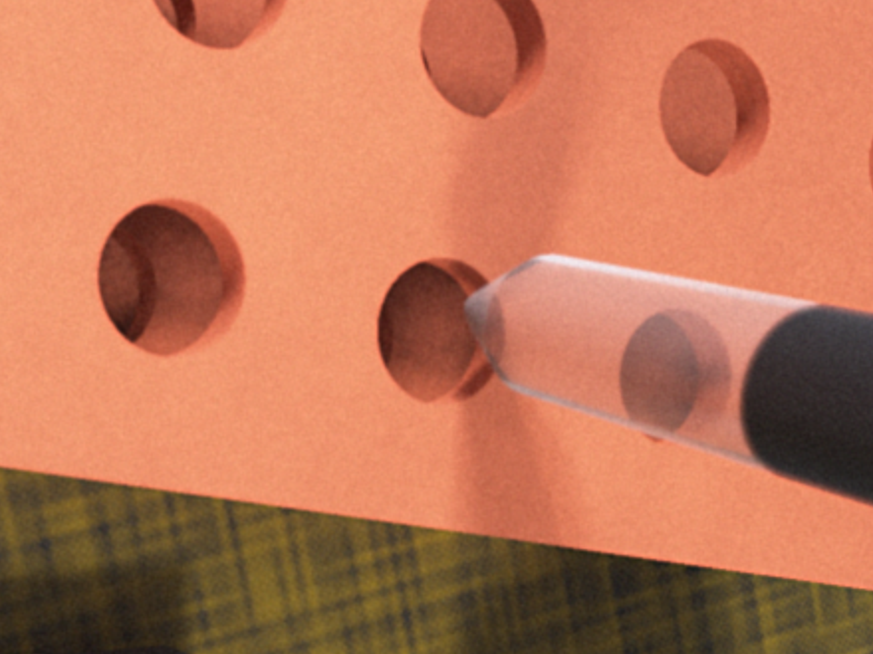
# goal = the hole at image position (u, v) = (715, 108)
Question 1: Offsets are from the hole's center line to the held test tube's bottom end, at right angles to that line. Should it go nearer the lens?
No
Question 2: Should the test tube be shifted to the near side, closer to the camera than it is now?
No
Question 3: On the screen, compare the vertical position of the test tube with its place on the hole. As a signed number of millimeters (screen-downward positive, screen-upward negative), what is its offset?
+12.5 mm
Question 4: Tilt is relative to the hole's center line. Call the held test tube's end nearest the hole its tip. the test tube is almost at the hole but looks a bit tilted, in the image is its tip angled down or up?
its tip is angled up.
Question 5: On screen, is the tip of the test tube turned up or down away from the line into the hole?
up
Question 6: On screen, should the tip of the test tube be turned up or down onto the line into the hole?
down
